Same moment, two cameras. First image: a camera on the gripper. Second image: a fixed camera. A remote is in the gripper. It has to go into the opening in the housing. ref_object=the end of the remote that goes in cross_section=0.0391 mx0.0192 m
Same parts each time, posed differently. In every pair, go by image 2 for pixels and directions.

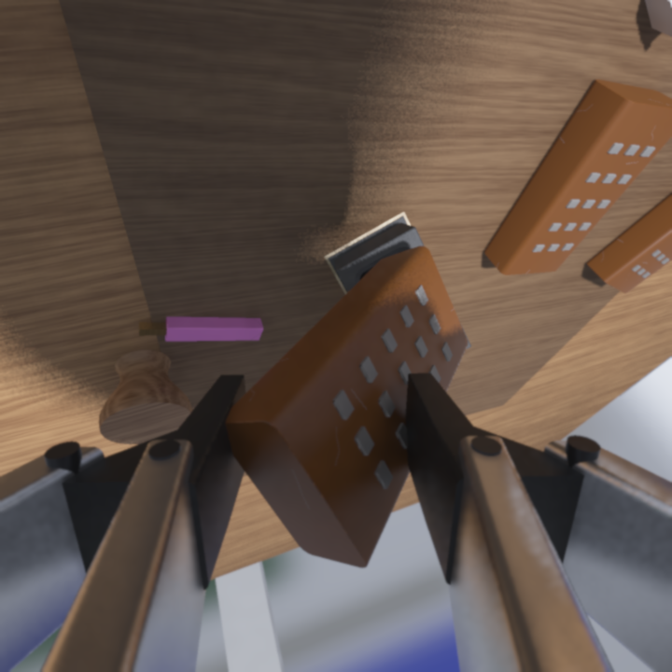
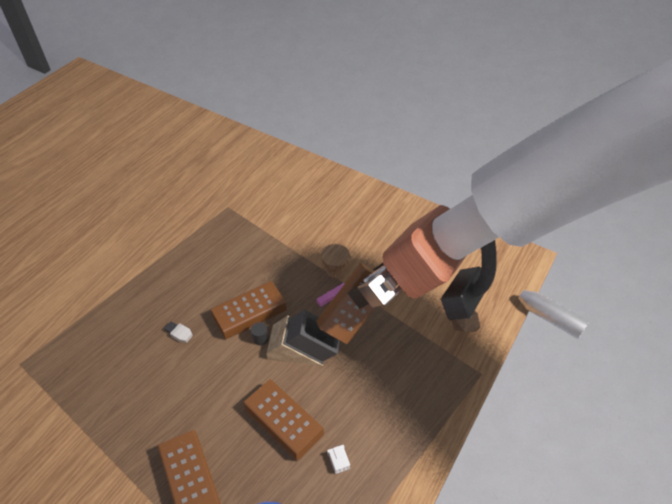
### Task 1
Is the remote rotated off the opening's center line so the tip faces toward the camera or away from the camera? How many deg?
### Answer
toward, 28°
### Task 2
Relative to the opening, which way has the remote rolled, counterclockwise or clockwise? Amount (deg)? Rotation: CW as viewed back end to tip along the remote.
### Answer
clockwise, 2°
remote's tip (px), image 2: (331, 332)
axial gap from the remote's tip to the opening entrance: 14.4 mm

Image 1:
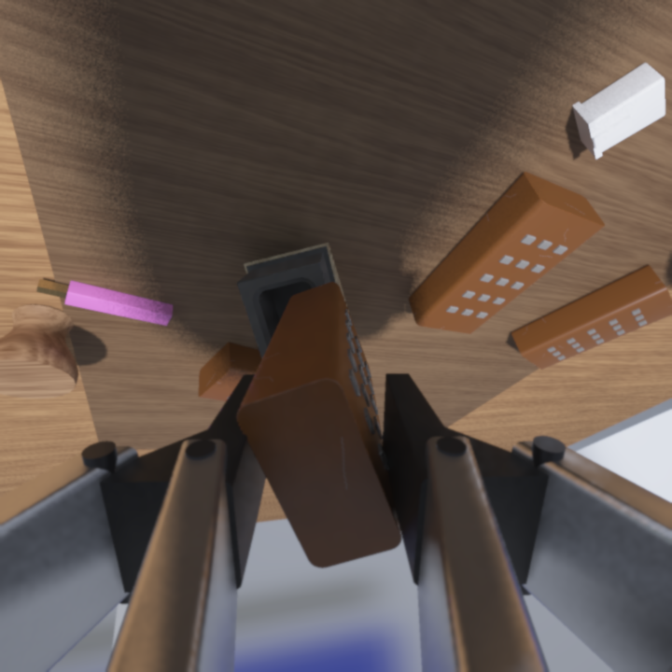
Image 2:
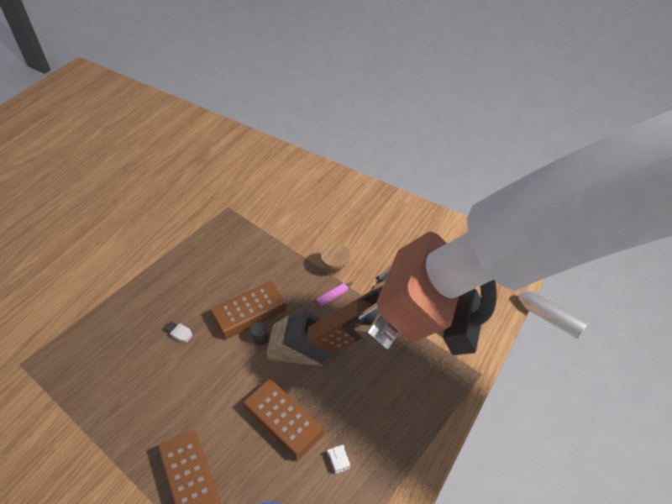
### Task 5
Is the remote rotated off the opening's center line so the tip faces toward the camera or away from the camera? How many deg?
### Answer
0°
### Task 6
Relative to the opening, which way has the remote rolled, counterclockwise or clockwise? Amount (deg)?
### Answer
counterclockwise, 6°
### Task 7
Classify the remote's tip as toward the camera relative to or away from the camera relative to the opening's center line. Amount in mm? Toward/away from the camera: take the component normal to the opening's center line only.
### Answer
toward, 10.7 mm
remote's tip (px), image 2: (322, 339)
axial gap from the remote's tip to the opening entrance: 5.7 mm

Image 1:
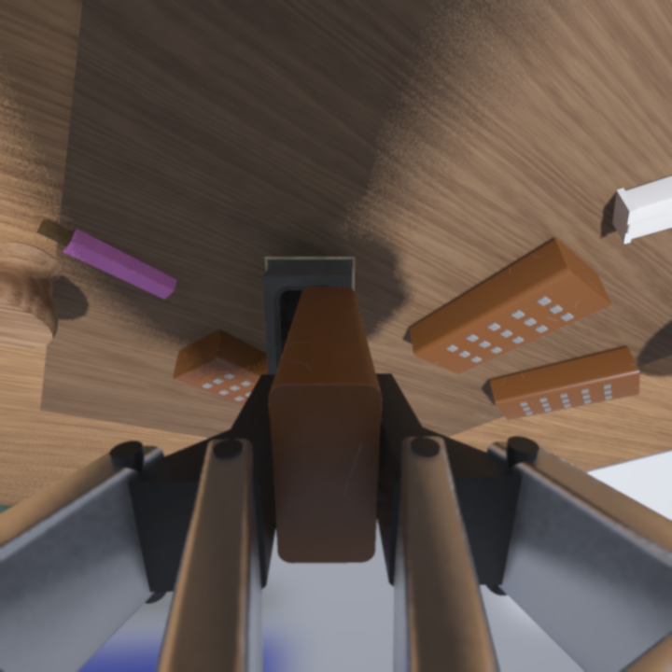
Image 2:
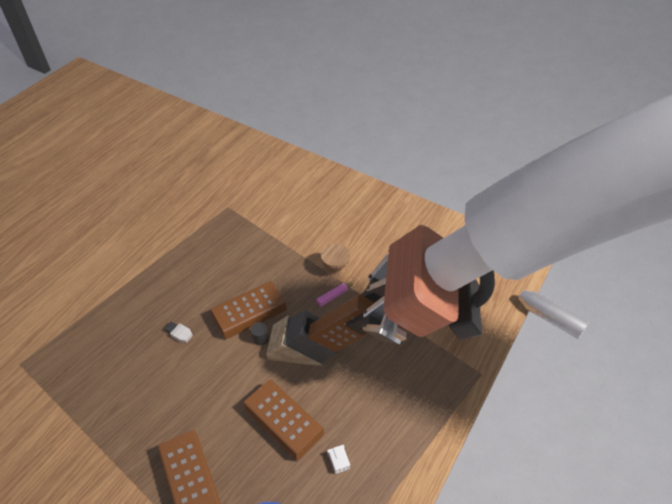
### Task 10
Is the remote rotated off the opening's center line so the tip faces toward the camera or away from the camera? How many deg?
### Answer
0°
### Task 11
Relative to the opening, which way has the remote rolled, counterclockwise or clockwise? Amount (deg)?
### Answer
0°
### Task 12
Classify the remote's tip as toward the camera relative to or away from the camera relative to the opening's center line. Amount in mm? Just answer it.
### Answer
toward, 3.7 mm
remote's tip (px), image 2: (323, 338)
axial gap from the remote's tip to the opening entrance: 1.4 mm

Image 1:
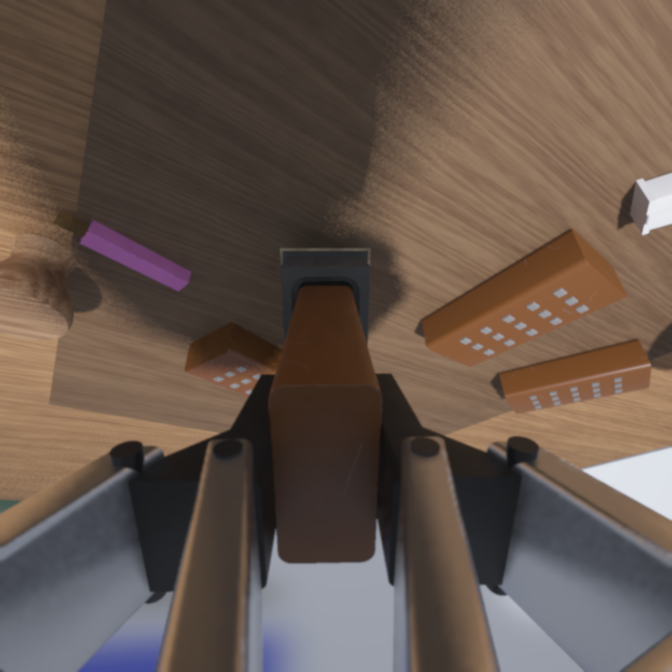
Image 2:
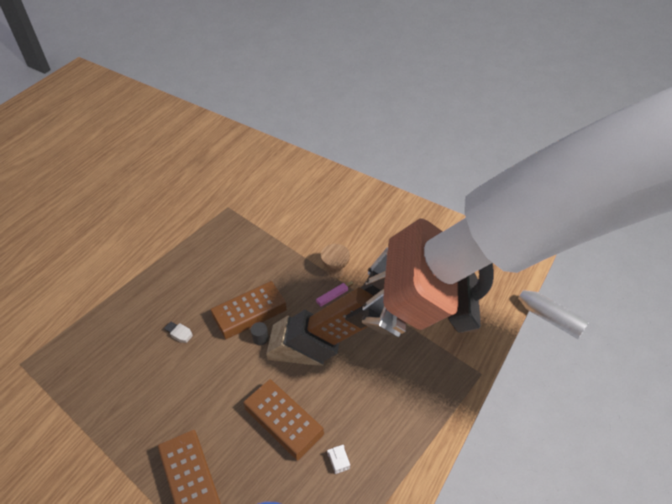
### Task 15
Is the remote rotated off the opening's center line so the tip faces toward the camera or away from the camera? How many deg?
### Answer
0°
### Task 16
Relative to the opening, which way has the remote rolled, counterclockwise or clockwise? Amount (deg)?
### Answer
0°
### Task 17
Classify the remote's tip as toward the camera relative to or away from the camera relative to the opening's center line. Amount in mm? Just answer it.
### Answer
0.0 mm
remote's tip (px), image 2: (322, 330)
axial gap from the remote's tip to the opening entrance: 2.2 mm
